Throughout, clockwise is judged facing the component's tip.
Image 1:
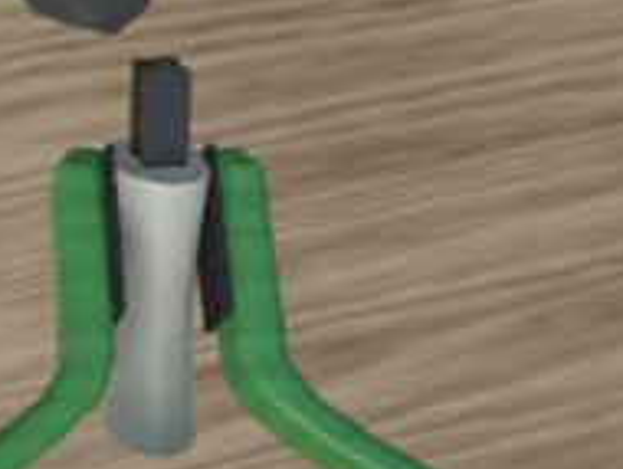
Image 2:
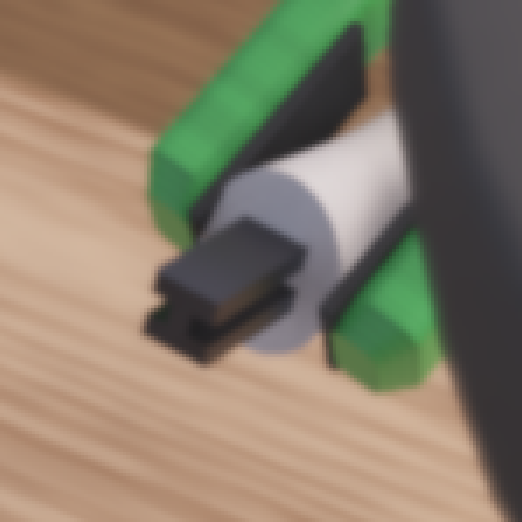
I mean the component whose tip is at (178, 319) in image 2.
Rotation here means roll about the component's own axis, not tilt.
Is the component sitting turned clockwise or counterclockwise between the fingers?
Counterclockwise
